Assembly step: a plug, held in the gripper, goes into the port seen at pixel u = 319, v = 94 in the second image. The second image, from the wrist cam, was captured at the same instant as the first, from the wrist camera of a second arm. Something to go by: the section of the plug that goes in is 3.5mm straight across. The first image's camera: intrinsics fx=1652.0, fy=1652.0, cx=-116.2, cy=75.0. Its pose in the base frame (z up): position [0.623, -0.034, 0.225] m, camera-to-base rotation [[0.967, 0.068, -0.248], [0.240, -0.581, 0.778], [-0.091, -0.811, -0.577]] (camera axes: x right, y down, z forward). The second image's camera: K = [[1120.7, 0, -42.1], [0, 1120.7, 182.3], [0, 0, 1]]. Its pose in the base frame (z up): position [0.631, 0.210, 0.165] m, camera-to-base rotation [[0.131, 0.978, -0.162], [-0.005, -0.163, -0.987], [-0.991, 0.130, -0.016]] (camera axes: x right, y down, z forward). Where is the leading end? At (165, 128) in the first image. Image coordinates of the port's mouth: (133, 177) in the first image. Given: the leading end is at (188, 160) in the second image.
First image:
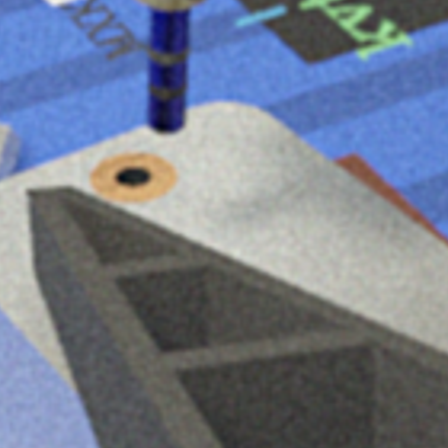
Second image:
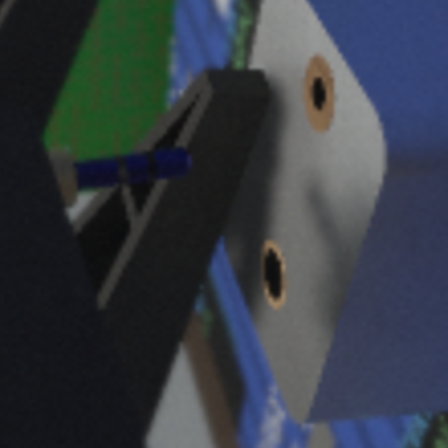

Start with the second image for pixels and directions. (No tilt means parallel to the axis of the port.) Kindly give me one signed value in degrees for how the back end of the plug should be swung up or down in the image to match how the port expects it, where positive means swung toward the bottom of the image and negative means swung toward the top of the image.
-4°
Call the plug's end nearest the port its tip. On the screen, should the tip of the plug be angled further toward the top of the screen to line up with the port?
No
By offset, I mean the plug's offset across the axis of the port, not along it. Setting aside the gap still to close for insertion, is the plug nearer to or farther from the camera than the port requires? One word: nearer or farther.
farther
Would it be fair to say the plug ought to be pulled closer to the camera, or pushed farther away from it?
pulled
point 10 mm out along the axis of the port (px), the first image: (128, 90)
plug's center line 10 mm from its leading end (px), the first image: (169, 30)
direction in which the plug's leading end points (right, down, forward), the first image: [0.06, 0.84, 0.53]
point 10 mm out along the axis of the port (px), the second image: (229, 100)
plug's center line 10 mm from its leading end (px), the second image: (104, 172)
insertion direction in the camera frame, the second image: [1.00, -0.07, 0.07]
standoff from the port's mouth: 12.5 mm
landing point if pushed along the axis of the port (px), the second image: (293, 153)
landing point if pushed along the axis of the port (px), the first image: (170, 241)
